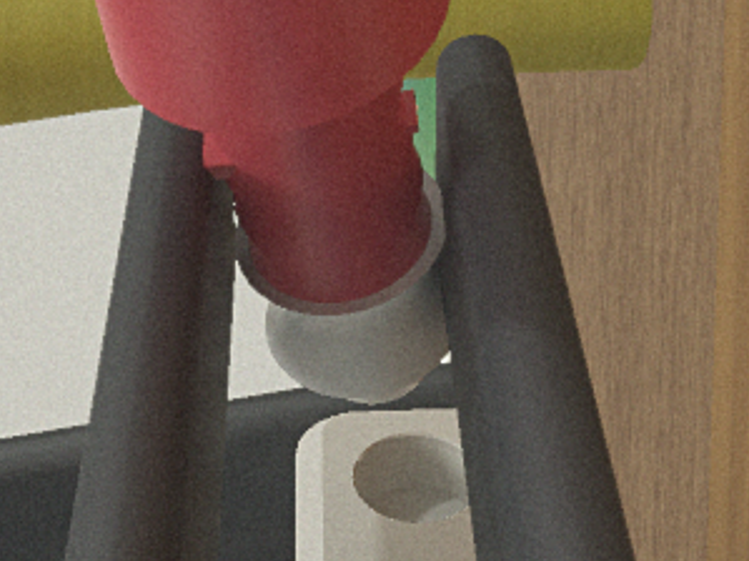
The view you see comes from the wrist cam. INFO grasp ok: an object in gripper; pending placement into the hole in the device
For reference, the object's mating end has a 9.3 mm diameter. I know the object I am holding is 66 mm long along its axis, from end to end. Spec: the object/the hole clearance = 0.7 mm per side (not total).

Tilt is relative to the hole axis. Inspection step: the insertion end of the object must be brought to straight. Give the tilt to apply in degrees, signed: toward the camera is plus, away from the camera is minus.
16.3°
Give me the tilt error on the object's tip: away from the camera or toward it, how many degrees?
Away from the camera, 16.3°
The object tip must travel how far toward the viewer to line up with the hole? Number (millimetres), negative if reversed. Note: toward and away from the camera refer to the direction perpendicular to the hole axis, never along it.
1
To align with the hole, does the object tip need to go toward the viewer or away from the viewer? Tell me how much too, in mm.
toward, 1 mm
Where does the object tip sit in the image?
[376, 358]
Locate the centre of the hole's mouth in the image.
[416, 476]
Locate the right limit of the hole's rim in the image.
[478, 476]
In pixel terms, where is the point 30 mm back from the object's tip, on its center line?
[307, 112]
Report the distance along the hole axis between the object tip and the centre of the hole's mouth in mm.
12 mm
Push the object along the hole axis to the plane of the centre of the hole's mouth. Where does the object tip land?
[378, 467]
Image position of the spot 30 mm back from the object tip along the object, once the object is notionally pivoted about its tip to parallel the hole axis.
[370, 34]
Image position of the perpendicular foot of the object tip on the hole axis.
[416, 366]
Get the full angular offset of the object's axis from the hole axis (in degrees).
18.2 degrees
